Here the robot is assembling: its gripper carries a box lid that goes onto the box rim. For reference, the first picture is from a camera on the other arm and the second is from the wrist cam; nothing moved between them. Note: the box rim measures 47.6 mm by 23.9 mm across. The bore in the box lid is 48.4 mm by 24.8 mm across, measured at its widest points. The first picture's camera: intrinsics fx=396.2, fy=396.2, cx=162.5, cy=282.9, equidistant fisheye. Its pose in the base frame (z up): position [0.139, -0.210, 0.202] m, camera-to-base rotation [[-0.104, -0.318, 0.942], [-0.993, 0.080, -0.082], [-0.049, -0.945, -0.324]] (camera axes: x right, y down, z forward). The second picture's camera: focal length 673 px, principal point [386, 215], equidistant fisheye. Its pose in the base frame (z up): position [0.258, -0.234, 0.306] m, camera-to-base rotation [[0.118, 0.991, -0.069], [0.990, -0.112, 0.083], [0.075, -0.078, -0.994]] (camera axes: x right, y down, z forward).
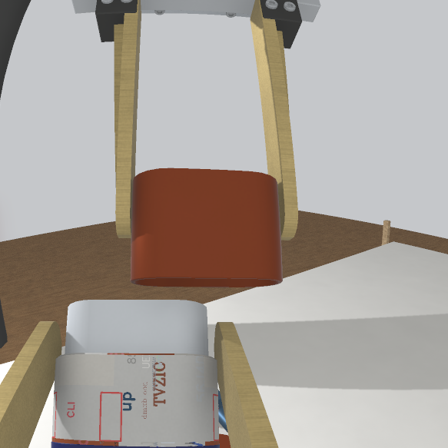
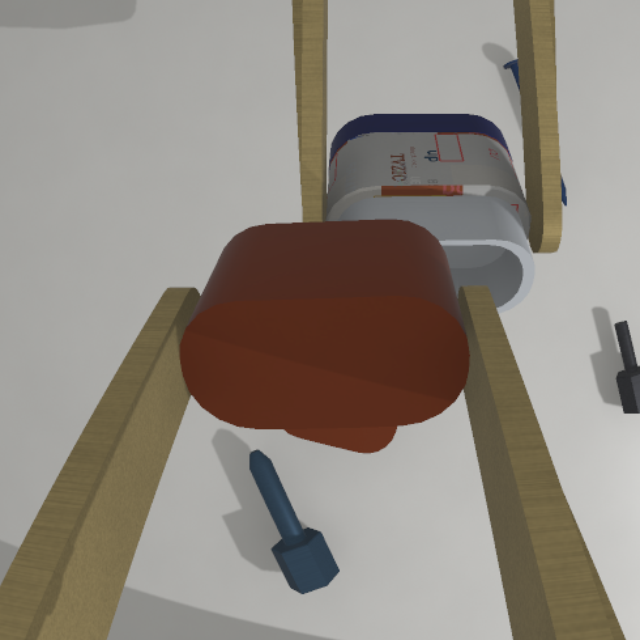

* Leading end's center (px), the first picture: [207, 283]
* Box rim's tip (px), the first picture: [137, 311]
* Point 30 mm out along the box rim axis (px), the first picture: [139, 233]
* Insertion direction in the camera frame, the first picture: [0.00, 0.93, -0.37]
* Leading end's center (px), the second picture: [332, 278]
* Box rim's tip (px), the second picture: [435, 280]
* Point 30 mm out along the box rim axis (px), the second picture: [447, 378]
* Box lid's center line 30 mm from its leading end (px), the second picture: [324, 352]
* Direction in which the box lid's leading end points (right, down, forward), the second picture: [-0.02, -0.36, 0.93]
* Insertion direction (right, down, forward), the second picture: [-0.03, -0.59, 0.81]
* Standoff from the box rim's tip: 7 mm
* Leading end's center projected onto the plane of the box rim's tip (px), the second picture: [333, 257]
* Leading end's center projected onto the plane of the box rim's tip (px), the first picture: [207, 304]

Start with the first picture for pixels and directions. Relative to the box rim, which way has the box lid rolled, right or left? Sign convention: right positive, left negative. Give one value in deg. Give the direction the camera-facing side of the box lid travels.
2

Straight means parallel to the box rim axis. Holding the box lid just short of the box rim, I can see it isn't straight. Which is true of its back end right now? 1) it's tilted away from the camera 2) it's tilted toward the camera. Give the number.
2

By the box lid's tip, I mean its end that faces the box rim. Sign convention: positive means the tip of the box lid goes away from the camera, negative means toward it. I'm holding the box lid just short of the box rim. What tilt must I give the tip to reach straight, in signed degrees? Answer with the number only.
-15

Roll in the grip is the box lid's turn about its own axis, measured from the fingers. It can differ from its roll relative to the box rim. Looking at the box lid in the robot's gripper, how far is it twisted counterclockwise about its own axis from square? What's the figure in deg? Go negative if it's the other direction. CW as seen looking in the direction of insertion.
2

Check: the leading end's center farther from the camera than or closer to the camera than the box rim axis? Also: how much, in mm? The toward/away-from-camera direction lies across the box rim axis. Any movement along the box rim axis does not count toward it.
Closer, 7 mm

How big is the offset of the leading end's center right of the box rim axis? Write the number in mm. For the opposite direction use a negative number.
24

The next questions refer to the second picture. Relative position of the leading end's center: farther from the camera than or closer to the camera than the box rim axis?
Closer

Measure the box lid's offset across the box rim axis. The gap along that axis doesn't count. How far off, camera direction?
8 mm too close to the camera.
